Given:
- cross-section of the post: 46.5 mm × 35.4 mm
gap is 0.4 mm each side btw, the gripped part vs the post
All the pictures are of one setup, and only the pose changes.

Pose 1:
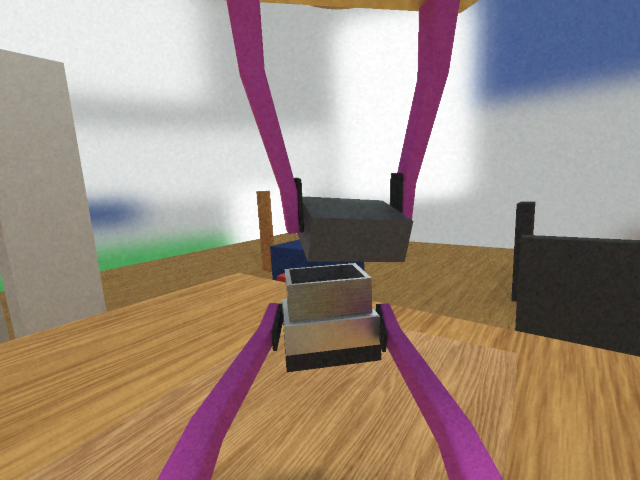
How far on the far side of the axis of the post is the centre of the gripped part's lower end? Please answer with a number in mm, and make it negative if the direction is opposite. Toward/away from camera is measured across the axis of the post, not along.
-7.3
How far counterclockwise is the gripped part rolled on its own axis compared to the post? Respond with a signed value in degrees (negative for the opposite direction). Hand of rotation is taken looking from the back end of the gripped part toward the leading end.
3.7
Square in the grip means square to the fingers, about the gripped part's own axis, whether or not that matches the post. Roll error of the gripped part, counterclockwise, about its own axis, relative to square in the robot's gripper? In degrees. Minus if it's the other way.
-0.8
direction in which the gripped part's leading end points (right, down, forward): [-0.10, 0.93, 0.35]

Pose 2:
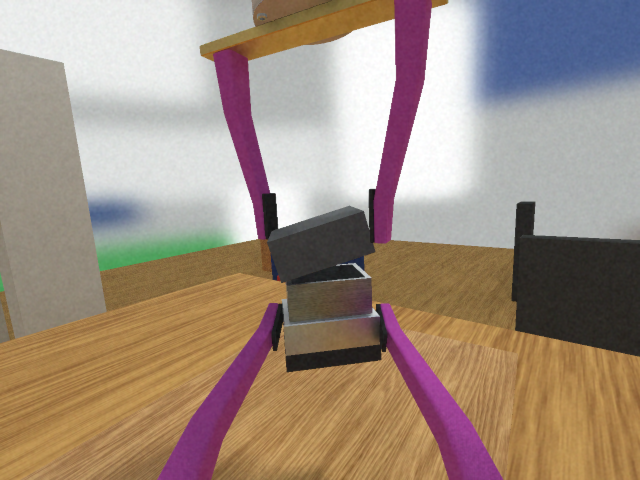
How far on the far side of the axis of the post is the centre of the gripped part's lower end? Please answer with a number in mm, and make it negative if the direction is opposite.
-3.1
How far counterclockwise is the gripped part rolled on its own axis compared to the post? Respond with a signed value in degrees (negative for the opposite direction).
-3.2
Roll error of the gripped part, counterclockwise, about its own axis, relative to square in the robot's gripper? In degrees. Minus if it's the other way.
32.4
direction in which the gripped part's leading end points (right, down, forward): [0.30, 0.93, 0.19]

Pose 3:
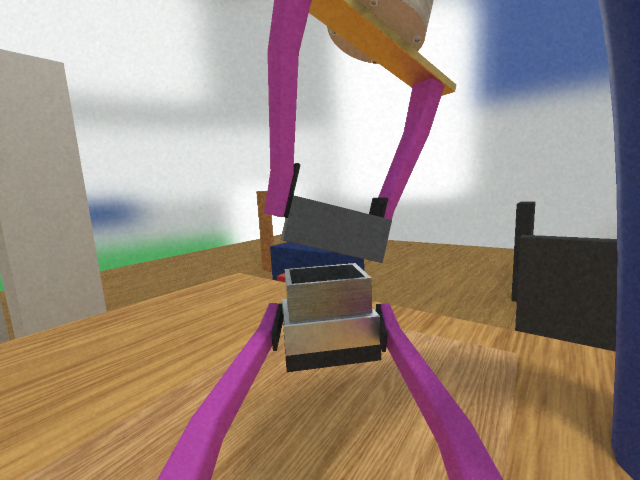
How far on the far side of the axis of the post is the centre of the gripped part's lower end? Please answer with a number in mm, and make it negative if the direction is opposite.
-9.6
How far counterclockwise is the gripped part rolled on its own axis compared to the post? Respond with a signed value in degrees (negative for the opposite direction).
0.1
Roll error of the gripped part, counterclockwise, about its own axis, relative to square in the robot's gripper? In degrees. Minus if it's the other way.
-25.3
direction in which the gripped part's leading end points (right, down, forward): [-0.22, 0.97, -0.02]

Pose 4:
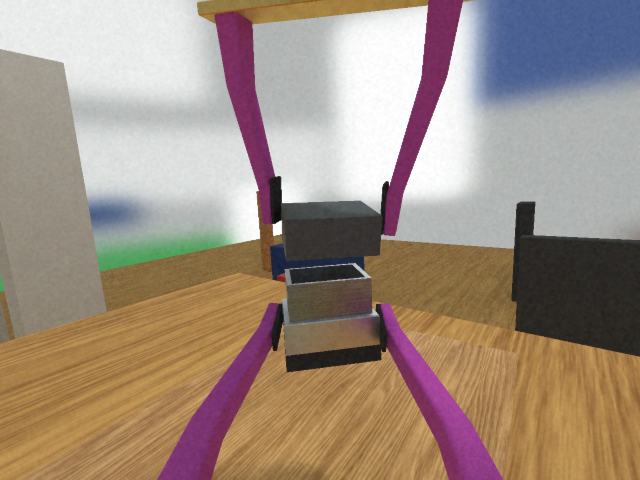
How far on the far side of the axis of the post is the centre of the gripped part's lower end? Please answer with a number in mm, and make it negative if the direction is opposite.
3.3
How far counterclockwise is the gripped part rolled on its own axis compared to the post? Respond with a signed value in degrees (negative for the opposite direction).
1.2
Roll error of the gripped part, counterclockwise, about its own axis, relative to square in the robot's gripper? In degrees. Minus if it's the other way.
27.4
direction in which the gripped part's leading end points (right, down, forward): [0.00, 0.95, 0.32]

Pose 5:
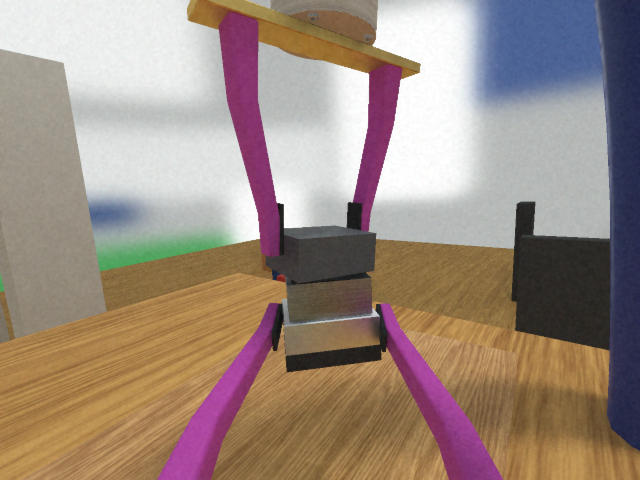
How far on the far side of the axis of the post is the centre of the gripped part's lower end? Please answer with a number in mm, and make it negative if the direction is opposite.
1.4
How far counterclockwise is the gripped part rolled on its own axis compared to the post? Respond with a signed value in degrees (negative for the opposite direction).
25.2
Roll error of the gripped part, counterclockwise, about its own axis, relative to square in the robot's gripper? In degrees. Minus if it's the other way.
0.0
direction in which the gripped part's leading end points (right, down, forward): [-0.03, 0.99, 0.16]

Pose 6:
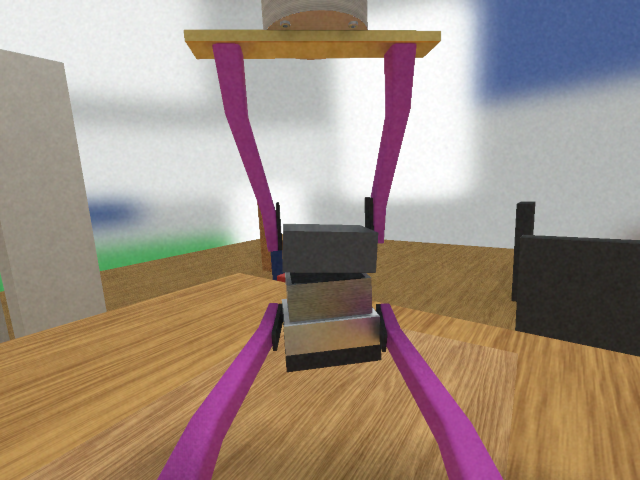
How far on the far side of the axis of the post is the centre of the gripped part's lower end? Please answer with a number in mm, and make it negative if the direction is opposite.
4.4
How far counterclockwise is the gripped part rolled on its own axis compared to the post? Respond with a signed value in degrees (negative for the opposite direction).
-1.5
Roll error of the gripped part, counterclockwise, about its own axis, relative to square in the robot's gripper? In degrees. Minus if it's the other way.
0.0
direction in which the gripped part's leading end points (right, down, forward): [-0.03, 0.99, 0.14]

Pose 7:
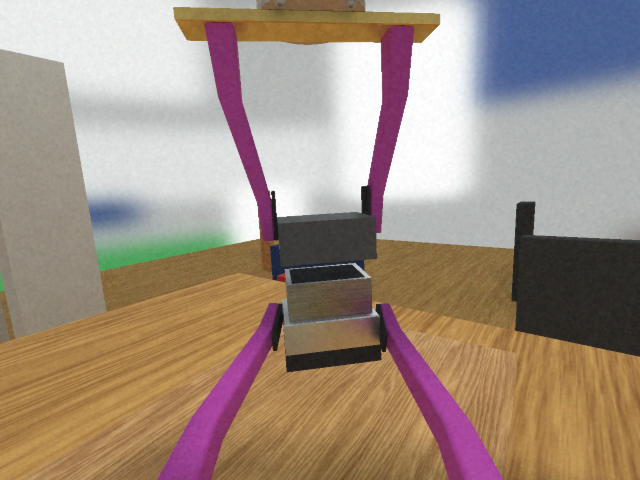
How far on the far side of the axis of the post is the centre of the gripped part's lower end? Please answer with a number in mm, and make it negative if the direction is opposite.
0.0
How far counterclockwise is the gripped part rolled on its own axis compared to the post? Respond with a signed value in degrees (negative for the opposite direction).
0.0
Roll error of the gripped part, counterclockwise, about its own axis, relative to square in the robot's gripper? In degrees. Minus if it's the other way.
0.0
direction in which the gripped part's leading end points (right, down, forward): [0.05, 0.99, 0.16]

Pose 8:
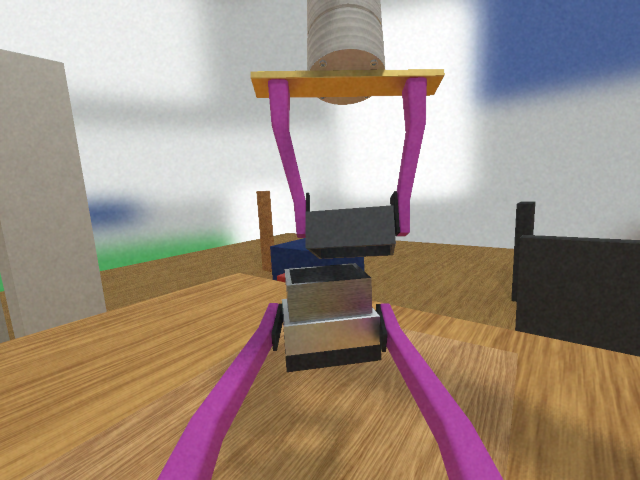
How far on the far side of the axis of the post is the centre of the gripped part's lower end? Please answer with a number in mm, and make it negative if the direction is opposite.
14.0
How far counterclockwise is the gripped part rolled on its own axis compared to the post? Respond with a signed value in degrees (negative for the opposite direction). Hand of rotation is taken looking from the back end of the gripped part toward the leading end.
-18.4
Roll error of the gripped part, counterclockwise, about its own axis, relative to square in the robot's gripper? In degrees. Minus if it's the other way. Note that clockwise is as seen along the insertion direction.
-10.9
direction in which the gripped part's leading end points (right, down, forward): [0.02, 0.98, -0.21]
